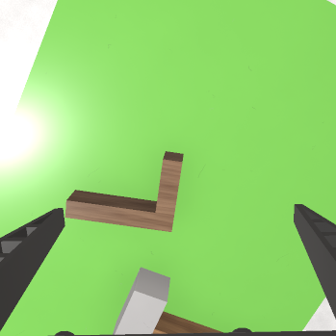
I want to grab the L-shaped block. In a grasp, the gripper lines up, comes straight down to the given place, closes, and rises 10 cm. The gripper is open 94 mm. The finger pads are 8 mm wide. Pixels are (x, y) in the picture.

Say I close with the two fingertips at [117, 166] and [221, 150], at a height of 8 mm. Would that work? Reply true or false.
true
